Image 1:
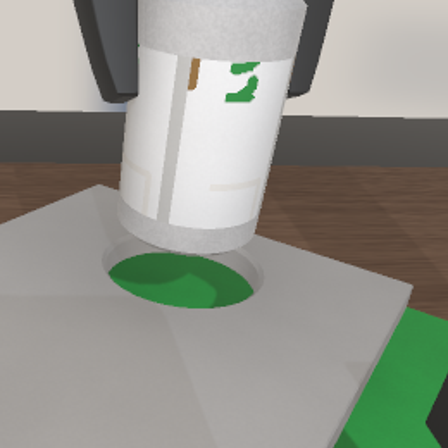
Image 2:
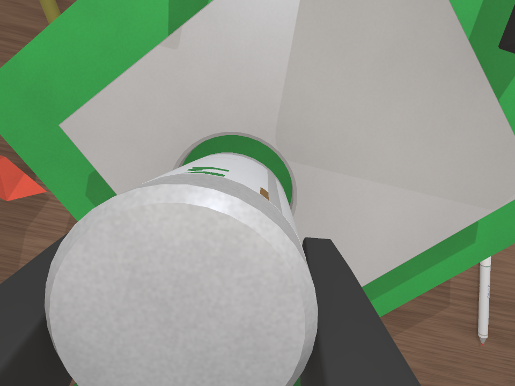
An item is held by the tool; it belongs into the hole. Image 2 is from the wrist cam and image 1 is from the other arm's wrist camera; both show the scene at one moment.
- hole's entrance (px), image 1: (181, 263)
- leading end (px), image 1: (184, 223)
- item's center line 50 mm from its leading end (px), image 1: (213, 42)
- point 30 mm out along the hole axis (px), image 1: (193, 166)
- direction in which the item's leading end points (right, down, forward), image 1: [-0.06, 0.87, 0.48]
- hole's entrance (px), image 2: (232, 197)
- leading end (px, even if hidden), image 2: (228, 211)
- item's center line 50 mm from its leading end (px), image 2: (196, 284)
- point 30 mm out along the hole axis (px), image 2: (221, 227)
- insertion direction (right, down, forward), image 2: [0.01, -0.26, 0.96]
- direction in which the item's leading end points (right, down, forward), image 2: [0.01, -0.19, 0.98]
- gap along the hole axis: 12.3 mm
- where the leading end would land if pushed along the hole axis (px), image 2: (232, 200)
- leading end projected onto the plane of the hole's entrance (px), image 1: (179, 261)

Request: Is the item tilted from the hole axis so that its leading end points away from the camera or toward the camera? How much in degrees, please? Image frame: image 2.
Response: away, 4°

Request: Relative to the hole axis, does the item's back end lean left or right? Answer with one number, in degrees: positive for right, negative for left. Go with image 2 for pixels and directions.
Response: -1

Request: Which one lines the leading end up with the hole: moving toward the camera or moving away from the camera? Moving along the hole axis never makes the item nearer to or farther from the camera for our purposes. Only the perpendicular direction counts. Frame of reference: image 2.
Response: toward

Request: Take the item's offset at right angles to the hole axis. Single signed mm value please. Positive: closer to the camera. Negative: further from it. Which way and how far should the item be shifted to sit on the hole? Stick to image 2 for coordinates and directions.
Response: 1.2

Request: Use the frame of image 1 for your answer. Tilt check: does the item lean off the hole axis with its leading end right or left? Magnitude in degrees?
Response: left, 2°
